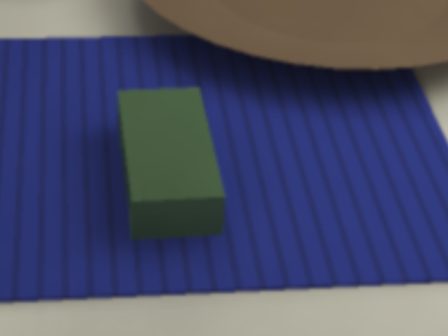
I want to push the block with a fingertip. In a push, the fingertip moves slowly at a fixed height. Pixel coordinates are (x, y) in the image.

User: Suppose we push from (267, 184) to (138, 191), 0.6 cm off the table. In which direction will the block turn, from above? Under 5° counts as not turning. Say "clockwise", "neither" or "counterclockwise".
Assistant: clockwise
